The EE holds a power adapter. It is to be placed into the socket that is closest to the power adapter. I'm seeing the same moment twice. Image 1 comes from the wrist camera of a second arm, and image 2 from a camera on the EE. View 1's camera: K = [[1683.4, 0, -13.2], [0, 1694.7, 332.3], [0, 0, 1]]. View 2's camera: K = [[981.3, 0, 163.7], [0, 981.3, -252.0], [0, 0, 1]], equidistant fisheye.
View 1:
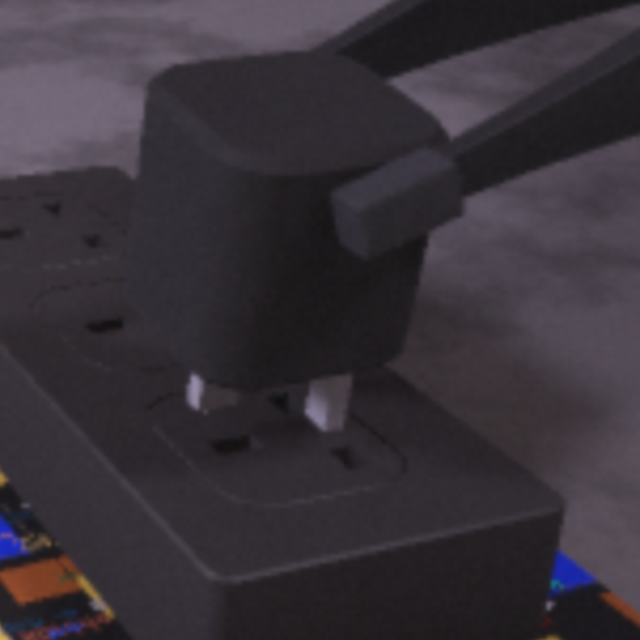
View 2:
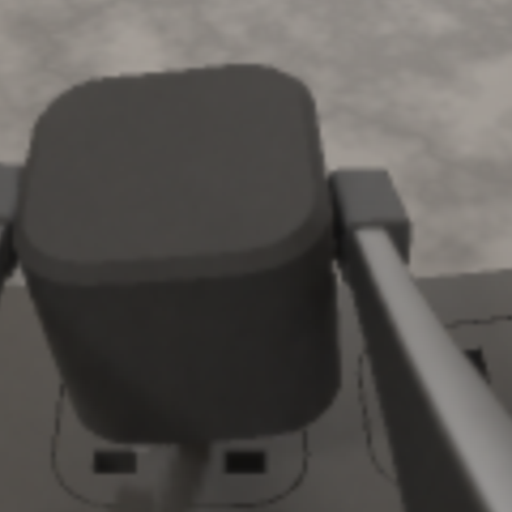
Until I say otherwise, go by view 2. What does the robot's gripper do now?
Swing the power adapter's top 7 degrees right, pivoting on its tip. Move the power adapter 6.3 mm left and 2.0 mm towards the camera. Then push it straight in.

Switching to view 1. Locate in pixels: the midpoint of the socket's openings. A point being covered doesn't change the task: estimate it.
(272, 437)

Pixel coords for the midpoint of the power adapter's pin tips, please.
(247, 397)

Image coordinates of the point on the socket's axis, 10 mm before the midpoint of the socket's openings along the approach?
(277, 388)

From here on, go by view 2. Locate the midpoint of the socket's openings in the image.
(180, 418)

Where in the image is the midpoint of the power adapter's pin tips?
(216, 393)

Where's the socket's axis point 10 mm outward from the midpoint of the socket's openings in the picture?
(179, 388)

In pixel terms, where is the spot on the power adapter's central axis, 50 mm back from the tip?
(177, 200)

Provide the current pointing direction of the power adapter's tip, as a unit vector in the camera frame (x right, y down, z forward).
[0.14, 0.94, 0.30]

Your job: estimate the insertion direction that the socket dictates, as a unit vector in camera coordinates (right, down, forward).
[0.02, 0.95, 0.31]

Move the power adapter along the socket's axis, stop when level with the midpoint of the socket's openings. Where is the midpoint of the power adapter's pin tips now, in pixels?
(216, 409)

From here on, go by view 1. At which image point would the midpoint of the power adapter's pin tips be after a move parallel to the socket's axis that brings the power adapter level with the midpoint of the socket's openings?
(245, 424)

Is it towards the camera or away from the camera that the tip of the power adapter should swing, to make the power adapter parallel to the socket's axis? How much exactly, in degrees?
towards, 6 degrees

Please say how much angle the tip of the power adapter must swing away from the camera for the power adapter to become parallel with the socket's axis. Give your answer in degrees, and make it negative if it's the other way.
-6

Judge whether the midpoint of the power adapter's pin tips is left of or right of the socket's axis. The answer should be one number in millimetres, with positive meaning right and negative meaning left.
-5.1

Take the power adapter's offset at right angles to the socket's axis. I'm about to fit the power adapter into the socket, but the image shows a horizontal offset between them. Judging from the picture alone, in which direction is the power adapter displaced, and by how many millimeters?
Left, 5.1 mm.
